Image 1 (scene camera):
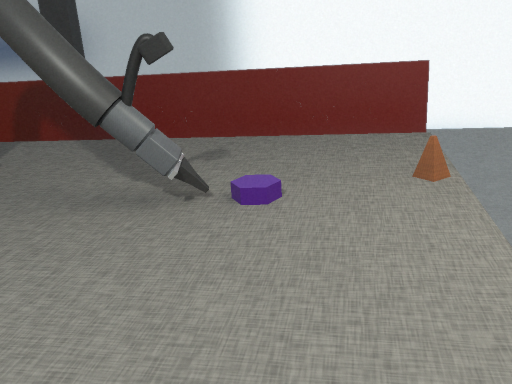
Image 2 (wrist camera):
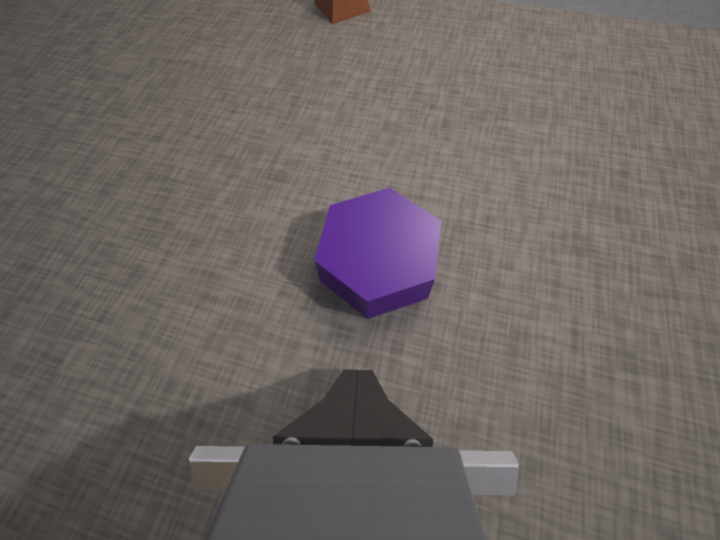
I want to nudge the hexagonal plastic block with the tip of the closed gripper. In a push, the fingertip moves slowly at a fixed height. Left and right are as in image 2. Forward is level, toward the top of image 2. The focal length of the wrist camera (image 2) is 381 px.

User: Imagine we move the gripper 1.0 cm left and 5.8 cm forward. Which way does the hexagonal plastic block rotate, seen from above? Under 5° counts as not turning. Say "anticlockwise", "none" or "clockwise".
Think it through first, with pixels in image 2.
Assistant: The push goes from (358, 375) to (338, 256).
In image 2, it goes mostly up.
The center of mass is at (378, 251).
The push's line passes left of the center of mass.
Pushing up, left of the center of mass, turns it clockwise.
Answer: clockwise

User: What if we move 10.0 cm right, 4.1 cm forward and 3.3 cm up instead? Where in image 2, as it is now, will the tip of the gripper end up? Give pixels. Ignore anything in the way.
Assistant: (611, 248)

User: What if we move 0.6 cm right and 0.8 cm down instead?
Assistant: (371, 379)

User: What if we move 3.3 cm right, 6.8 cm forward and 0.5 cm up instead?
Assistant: (425, 231)

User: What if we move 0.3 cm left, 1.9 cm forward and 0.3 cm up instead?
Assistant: (350, 328)
